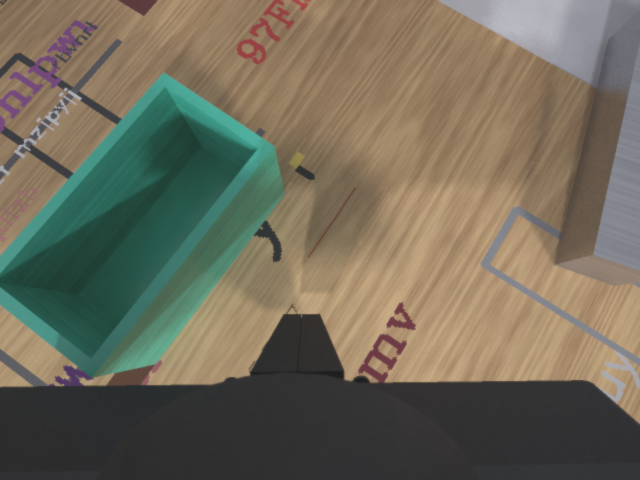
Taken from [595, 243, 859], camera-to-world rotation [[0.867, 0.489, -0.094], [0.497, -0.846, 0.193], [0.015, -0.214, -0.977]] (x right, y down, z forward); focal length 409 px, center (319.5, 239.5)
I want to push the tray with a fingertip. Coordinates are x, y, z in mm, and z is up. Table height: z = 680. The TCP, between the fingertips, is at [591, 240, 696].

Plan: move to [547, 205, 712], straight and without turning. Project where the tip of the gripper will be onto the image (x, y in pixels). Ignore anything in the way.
[138, 355]

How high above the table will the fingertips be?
32 mm

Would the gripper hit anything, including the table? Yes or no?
Yes
